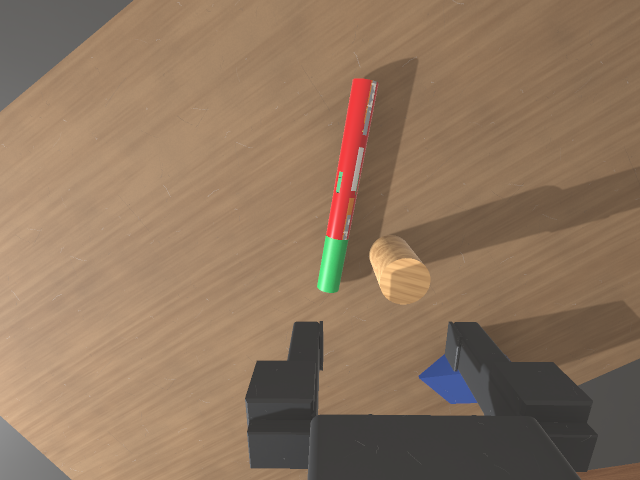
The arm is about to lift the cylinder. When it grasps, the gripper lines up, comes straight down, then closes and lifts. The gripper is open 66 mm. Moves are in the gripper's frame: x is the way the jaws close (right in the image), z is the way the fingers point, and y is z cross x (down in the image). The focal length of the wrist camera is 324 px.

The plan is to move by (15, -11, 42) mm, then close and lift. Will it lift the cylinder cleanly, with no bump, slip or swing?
Yes

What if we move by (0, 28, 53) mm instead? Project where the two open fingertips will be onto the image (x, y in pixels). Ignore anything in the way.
(323, 328) and (415, 328)

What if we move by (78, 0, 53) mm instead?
(436, 293) and (532, 293)
